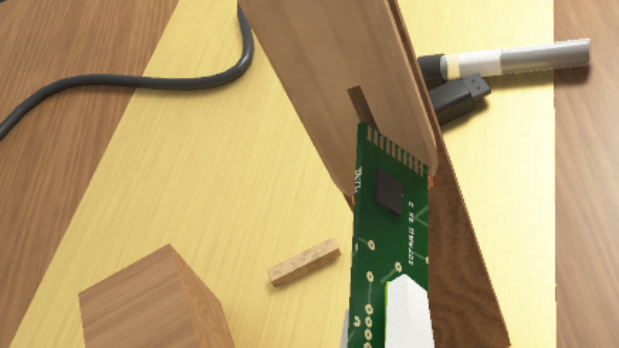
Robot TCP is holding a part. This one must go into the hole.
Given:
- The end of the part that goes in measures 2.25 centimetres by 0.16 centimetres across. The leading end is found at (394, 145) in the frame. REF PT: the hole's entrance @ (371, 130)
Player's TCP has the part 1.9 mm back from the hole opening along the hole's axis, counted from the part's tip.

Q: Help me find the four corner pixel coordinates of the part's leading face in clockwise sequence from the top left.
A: (357, 123), (363, 120), (428, 166), (422, 168)

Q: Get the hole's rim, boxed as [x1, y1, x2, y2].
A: [346, 85, 394, 170]

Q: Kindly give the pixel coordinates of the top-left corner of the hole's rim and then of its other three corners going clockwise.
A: (346, 89), (359, 85), (394, 166), (382, 170)

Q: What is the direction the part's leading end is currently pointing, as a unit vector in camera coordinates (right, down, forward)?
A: [0.03, -0.93, 0.38]

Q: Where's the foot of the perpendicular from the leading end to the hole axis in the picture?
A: (372, 135)

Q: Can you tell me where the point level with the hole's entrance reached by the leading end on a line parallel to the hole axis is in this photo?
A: (394, 140)

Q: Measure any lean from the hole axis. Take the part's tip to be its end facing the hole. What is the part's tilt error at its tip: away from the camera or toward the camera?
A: The tip is off by 15.2° toward the camera.

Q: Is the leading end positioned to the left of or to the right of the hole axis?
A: Right

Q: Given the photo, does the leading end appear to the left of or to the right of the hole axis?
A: Right

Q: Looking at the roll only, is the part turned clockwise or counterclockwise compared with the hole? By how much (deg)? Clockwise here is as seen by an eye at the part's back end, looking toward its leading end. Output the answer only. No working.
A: Counterclockwise, 22.8 degrees

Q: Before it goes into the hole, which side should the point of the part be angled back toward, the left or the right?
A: It should be angled back toward the left.

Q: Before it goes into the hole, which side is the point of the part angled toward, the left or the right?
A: It's angled toward the right.
